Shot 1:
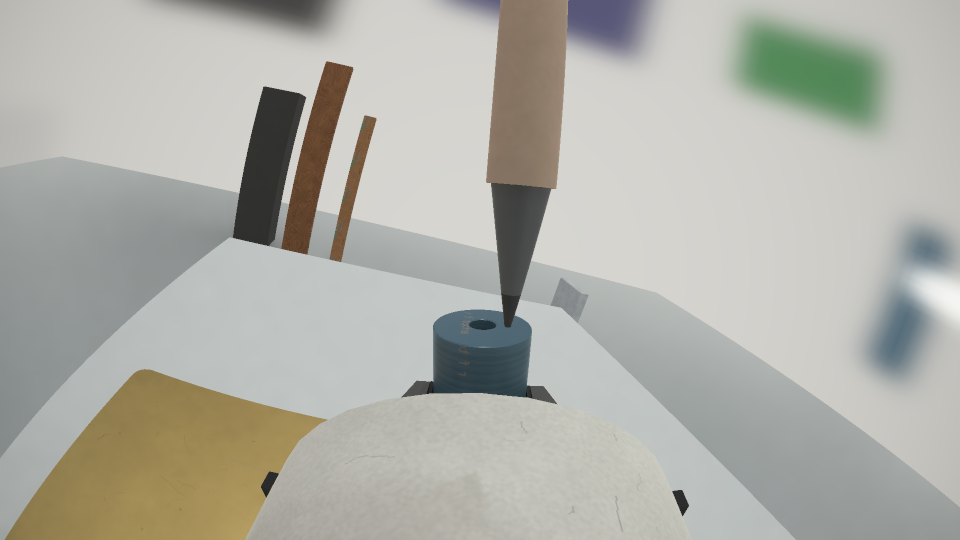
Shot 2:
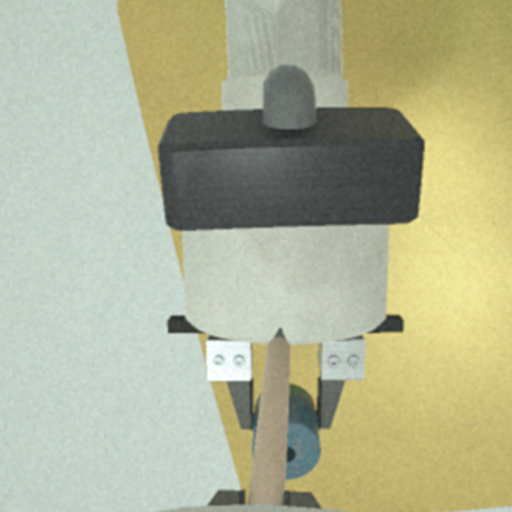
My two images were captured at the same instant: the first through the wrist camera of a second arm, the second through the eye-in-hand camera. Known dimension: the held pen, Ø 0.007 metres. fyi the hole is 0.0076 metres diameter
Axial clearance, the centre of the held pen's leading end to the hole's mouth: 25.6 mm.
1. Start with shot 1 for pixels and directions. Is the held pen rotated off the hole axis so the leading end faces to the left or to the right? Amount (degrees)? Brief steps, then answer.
Leading end at [507, 326]
30 mm back along its center line: [532, 40]
If it were straight, that would be at [521, 36]
The difference has a component of 11.7 px to the right
At about 9.95 px/mm, that's 11.7 / 9.95 = 1.2 mm
Its rear end leans asin(1.2 / 30) = 2° that way, so its leading end points to the left
=> left, 2°
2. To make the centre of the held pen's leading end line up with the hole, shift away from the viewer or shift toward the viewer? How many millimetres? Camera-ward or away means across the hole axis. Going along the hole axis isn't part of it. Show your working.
Shot 1: leading end at [507, 326], hole at [482, 324]
Shot 2: leading end at [280, 328], hole at [286, 455]
Let g be the gap along the axis, d the offset away from shot 1's camera, and s the offset to the right in shot 1
s ≈ 3.9 mm
In shot 1 it looks -0.1 mm out along the axis: 0.93 g + 0.37 d - 0.01 s = -0.1
In shot 2 it looks -39.7 mm out along the axis: 0.55 g + 0.84 d - 0.04 s = -39.7
Solving: g = 25.2 mm, d = -63.6 mm
=> away, 63.6 mm
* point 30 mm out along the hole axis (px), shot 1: [487, 216]
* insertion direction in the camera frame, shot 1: [-0.04, 0.97, 0.24]
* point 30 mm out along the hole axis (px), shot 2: [287, 500]
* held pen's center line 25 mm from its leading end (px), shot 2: [277, 364]
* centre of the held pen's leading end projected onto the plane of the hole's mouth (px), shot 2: [279, 301]
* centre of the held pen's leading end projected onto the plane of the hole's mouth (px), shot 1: [494, 496]
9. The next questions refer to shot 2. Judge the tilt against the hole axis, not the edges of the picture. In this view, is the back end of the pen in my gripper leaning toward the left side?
Yes
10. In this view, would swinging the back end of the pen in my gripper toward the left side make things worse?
Yes
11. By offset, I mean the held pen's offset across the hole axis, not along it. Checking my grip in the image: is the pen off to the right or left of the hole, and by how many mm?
Left, 0.9 mm
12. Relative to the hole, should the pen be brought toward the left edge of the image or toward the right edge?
It should be brought toward the right edge.
